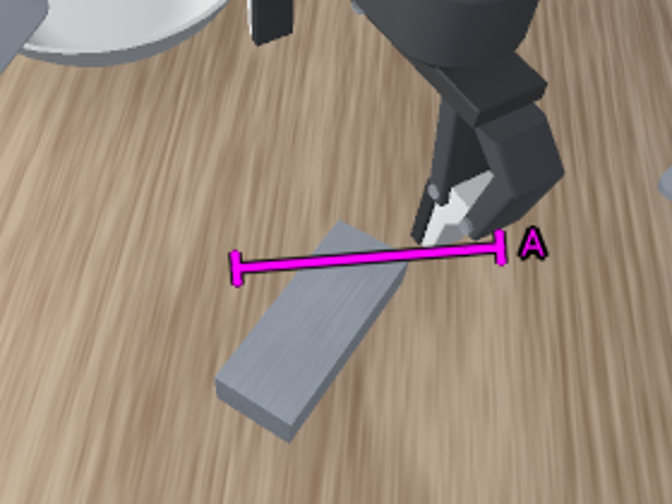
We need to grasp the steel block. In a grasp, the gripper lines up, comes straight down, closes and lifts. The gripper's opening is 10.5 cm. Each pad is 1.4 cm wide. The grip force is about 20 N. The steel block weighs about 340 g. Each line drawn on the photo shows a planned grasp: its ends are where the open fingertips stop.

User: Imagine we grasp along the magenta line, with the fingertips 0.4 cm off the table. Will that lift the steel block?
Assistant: No.
